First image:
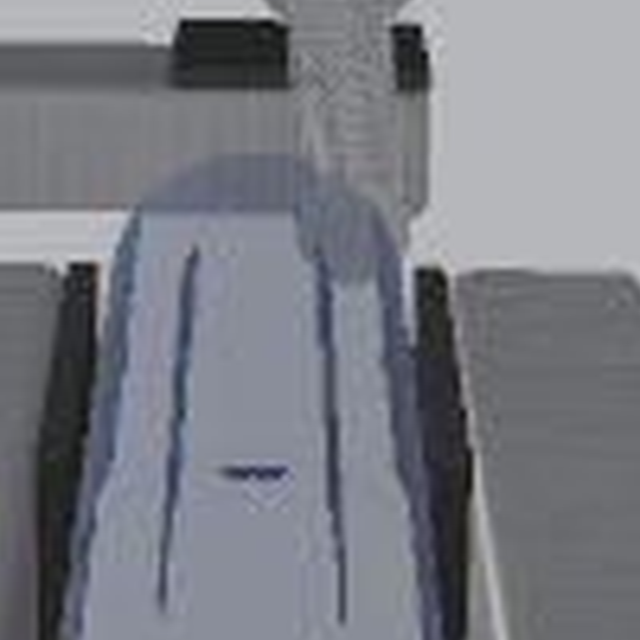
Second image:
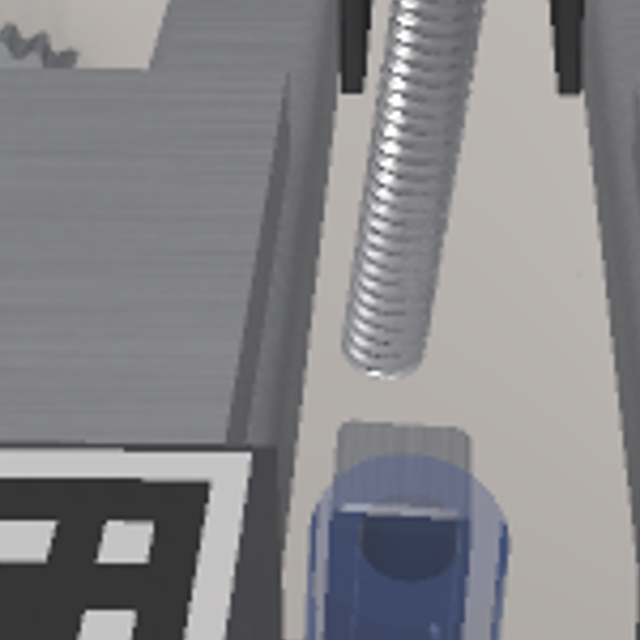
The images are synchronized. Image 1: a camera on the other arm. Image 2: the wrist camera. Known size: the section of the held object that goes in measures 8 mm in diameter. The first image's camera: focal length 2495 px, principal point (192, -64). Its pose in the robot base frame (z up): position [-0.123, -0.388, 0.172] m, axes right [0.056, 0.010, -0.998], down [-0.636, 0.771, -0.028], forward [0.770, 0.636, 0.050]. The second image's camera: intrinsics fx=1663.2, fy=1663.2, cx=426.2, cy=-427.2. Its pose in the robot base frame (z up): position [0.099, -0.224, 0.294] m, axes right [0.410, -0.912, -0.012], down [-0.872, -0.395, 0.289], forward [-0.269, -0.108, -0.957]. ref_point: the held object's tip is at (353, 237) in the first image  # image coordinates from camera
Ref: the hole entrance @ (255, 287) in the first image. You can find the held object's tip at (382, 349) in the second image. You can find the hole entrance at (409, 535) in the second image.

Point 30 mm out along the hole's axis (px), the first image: (258, 99)
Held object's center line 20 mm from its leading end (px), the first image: (346, 102)
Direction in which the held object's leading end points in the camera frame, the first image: [-0.03, 0.39, -0.92]
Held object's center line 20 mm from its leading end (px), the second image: (411, 167)
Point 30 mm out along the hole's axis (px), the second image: (430, 264)
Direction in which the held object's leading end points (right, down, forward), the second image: [-0.14, 0.94, 0.31]
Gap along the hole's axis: 0.015 m
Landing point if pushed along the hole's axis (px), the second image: (374, 473)
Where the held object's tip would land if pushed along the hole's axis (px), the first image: (361, 340)

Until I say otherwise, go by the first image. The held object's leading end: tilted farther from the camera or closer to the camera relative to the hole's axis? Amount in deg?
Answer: 4 degrees farther

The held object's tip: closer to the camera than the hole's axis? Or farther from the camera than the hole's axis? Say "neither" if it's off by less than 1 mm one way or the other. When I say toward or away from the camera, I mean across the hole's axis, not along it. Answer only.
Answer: Farther

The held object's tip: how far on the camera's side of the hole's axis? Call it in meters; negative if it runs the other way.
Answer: -0.004

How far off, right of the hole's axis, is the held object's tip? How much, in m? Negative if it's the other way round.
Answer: 0.006

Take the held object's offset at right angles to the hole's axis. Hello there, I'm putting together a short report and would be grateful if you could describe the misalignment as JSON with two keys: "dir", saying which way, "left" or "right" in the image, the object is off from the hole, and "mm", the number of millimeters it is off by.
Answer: {"dir": "right", "mm": 6}

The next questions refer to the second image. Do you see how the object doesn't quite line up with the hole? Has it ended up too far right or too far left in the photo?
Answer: It's ended up too far left.

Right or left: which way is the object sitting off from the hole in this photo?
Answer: left
